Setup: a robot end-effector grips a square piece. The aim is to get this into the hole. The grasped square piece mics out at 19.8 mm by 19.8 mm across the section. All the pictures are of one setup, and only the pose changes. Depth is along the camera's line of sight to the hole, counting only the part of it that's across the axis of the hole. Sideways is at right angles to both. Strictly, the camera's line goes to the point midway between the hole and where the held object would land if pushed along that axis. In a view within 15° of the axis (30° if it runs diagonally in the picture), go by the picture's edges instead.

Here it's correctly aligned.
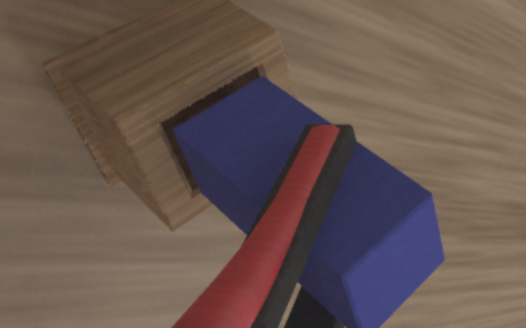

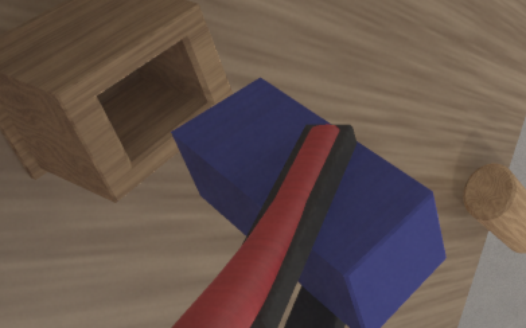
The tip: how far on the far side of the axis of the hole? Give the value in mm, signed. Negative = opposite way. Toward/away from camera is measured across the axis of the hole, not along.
-2

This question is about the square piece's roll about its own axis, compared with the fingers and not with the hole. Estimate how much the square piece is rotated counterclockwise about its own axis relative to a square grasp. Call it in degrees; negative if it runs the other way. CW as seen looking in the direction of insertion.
0

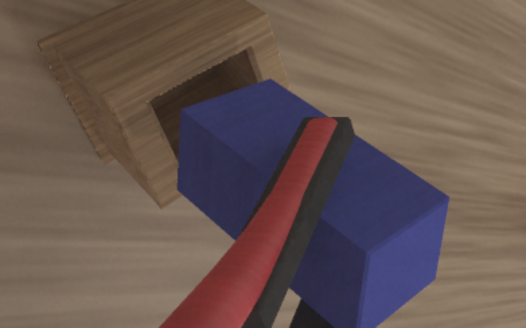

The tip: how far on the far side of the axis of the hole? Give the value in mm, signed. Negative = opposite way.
-1

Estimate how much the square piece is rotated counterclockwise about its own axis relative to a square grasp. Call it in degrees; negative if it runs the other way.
-18
